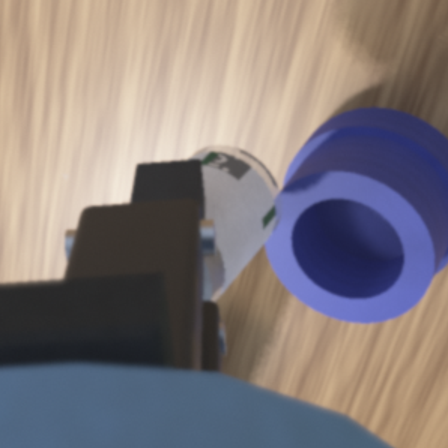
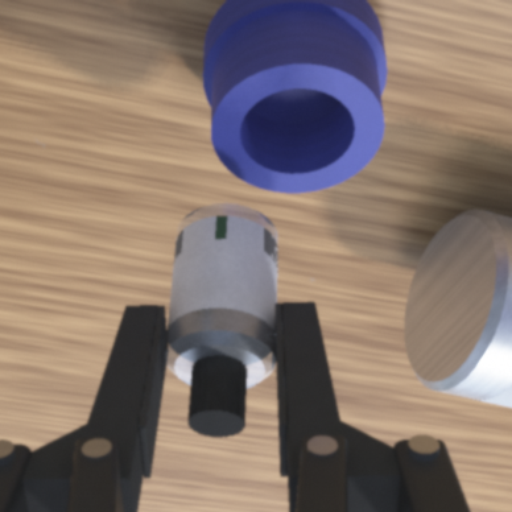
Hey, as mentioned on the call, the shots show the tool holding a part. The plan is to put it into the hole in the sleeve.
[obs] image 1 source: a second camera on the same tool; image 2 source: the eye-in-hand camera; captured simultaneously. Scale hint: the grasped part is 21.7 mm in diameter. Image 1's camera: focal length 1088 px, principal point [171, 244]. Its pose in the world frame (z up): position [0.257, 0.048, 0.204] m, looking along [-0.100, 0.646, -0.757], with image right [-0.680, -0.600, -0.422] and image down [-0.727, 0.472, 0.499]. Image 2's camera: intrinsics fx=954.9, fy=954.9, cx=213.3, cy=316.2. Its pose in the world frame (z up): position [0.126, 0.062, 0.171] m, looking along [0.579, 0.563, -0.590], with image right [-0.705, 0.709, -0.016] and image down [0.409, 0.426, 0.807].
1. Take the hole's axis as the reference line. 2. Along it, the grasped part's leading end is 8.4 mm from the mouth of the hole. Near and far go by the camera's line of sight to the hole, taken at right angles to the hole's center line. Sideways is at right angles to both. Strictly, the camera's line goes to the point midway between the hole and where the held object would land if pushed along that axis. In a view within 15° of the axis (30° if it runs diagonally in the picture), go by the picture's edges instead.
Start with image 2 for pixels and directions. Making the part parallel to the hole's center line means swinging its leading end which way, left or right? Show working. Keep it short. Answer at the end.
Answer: Leading end at [227, 230]
30 mm back along its center line: [220, 347]
If it were straight, that would be at [226, 344]
The difference has a component of 5.7 px left
At about 5.06 px/mm, that's 5.7 / 5.06 = 1.1 mm
Its tail end leans asin(1.1 / 30) = 2° that way, so its leading end points right
So: Left

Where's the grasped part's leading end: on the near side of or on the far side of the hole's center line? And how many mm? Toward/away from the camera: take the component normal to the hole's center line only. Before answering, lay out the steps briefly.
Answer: Image 2: leading end at [227, 230], hole at [297, 133]
Image 1: leading end at [233, 192], hole at [346, 250]
Let g be the gap along the axis, d the offset away from image 2's camera, and s the offset to the right in image 2
s ≈ -14.9 mm
In image 2 it looks 19.5 mm out along the axis: 0.68 g + 0.73 d + 0.04 s = 19.5
In image 1 it looks -24.2 mm across the axis (right is positive): -0.89 d + 0.45 s = -24.2
Solving: g = 8.5 mm, d = 19.7 mm
So: Far side, 19.7 mm

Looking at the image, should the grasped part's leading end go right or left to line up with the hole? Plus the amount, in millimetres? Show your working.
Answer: Leading end at [227, 230], hole at [297, 133]
Gap along the axis ≈ 8.4 mm
Pushed straight in, it lands at [227, 201]
Its miss has a component of 70.3 px left
Scale that way ≈ 4.72 px/mm
Offset = 70.3 / 4.72 = 14.9 mm
So: Right, 14.9 mm

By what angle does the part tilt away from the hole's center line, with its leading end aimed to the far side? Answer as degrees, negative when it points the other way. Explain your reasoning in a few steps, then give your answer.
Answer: If it were straight, the part would be seen about 49° from end-on
It's seen about 50° from end-on
Its tail end leans 50 - 49 = 1° to the far side, so its leading end points to the near side
So: -1

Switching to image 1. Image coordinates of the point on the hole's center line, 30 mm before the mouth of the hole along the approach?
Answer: [295, 334]

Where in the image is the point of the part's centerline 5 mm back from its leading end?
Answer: [223, 203]

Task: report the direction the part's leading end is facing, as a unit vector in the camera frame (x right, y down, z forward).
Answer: [0.45, -0.46, 0.76]

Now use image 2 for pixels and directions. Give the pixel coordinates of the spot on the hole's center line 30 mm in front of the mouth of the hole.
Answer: [302, 245]

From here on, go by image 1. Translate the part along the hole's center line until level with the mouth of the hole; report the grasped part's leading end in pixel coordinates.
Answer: [249, 172]
